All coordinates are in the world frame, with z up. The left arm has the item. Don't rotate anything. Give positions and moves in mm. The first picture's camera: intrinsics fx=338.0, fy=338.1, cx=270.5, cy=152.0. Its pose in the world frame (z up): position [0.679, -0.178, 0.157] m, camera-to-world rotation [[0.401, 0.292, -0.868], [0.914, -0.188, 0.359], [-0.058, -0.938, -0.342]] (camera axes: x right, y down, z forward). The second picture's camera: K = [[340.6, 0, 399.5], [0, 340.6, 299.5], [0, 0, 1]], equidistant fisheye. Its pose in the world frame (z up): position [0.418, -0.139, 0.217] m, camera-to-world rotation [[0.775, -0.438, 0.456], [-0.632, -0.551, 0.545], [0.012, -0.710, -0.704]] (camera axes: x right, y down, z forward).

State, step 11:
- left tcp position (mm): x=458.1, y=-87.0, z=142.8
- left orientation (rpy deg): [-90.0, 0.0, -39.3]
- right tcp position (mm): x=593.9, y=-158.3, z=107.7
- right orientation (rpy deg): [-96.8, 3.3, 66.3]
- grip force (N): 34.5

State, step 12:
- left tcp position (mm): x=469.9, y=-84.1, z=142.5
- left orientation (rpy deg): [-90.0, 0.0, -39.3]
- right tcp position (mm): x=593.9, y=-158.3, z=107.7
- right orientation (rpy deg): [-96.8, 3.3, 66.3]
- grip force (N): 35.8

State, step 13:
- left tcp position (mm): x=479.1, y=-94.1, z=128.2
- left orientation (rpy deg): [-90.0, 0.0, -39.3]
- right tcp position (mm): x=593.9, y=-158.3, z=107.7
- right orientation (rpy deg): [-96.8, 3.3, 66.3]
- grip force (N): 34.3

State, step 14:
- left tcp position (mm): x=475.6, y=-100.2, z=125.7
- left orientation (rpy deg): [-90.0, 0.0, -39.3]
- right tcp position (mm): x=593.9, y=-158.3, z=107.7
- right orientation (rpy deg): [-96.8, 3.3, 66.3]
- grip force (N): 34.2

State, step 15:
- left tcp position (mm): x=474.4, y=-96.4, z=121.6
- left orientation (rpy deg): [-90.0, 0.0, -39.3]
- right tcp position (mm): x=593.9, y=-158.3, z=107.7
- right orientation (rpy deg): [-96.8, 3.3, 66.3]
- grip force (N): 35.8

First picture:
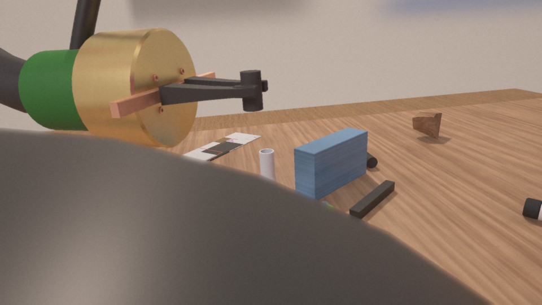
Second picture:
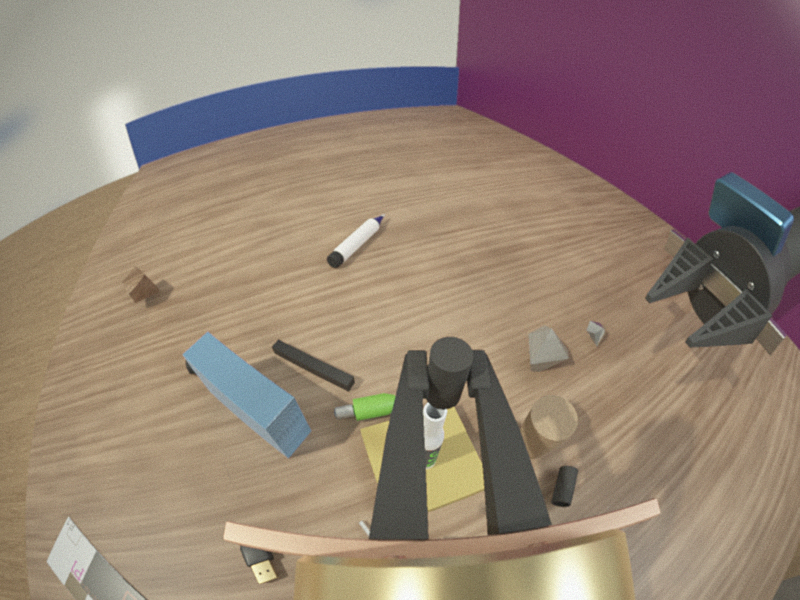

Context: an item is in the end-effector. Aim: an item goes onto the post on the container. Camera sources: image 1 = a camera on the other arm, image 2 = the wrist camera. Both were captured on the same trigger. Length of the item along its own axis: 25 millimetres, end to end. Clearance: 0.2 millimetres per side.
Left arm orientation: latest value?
[-90.0, 0.0, -39.3]
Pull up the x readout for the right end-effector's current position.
593.9
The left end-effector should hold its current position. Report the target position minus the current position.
x=0.0, y=0.0, z=0.0
